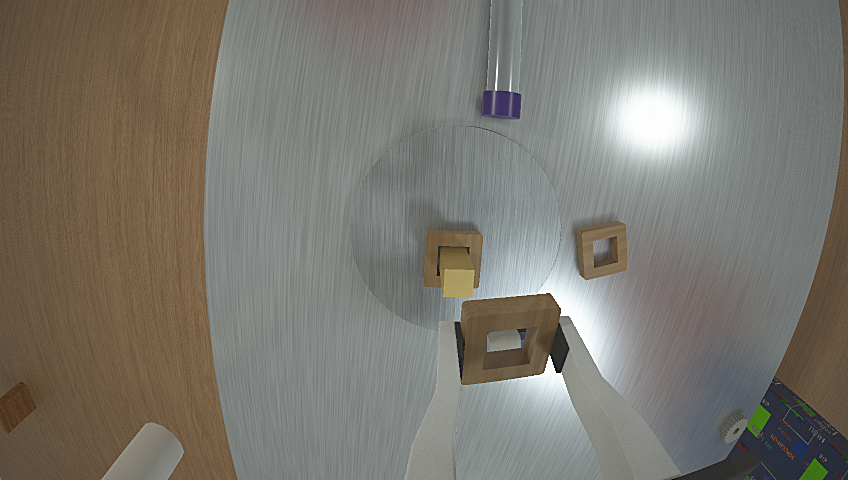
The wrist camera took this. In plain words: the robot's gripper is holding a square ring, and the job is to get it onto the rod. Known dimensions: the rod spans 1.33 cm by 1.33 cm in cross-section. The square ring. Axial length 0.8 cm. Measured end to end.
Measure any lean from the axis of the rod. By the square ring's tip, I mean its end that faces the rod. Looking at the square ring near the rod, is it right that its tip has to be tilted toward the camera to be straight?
No
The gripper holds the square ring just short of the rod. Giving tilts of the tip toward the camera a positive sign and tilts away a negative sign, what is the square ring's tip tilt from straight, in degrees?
+13.7°
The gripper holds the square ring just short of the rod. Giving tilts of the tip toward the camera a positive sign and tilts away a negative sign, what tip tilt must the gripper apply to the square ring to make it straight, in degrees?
-13.7°
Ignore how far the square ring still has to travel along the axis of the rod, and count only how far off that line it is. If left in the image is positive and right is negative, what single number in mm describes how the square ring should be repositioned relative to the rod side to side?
+10 mm
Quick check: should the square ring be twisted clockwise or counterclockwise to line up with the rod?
clockwise
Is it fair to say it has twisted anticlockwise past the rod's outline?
Yes
